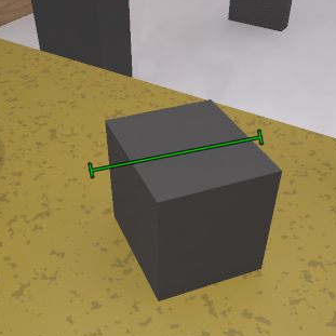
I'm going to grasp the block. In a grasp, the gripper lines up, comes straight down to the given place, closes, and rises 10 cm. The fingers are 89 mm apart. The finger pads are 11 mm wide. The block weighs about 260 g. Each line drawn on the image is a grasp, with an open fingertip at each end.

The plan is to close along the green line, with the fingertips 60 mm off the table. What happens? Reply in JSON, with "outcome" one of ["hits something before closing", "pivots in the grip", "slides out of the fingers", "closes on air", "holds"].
{"outcome": "holds"}
